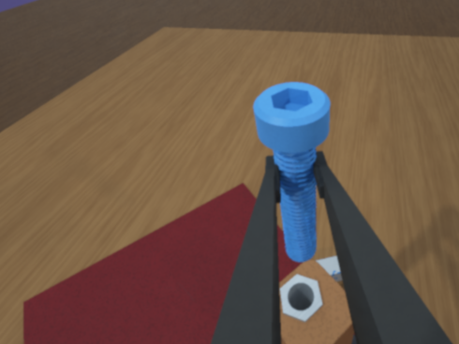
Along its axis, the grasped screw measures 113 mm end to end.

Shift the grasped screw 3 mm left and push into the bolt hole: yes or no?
Yes. It's already straight, so go ahead.
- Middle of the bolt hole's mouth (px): [300, 296]
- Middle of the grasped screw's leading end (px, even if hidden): [301, 248]
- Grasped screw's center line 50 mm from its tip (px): [297, 198]
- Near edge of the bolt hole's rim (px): [301, 310]
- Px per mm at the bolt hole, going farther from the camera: 1.3
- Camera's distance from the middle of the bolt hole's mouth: 26.7 cm
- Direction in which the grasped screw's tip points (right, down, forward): [0.04, 0.78, 0.63]
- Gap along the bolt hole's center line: 71 mm
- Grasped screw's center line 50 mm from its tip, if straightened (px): [297, 198]
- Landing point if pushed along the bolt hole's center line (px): [304, 295]
